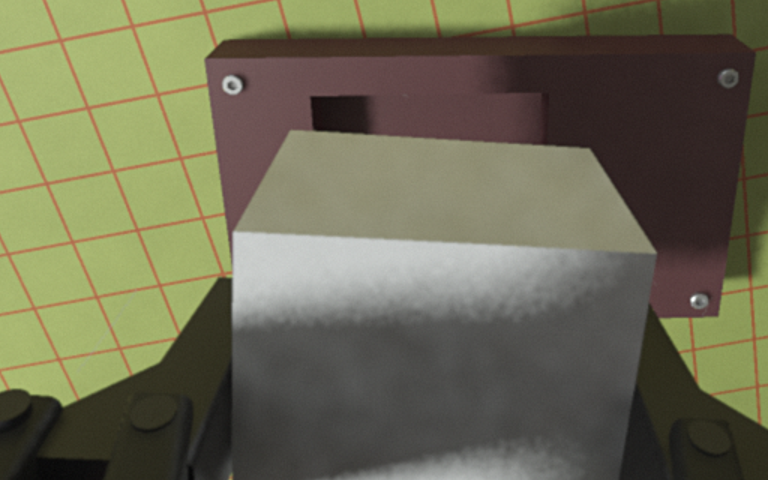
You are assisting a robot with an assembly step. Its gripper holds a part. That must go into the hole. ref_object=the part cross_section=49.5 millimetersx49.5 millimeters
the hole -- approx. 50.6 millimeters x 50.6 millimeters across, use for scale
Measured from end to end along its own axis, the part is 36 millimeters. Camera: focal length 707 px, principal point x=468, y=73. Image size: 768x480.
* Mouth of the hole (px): x=432, y=199
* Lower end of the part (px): x=431, y=273
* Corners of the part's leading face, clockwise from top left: x=290, y=130, x=589, y=148, x=555, y=400, x=283, y=391
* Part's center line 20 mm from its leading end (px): x=432, y=345
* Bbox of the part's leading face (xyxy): [283, 130, 589, 400]
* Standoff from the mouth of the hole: 35 mm
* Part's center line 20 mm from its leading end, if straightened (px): x=429, y=355
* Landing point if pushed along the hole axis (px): x=434, y=177
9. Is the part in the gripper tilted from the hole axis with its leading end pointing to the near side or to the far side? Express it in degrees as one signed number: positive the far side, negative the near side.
5
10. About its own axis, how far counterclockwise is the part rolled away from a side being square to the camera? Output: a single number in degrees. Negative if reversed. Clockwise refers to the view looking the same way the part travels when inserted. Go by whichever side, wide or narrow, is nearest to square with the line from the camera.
-5
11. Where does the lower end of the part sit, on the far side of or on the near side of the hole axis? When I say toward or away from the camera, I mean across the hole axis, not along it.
Near side
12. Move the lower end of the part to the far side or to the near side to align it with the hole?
Far side
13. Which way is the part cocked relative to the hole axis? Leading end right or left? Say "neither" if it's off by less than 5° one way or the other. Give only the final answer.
neither
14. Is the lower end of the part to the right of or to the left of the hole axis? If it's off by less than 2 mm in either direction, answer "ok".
ok
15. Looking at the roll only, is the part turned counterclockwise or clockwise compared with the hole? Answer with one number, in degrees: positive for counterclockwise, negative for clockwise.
-5
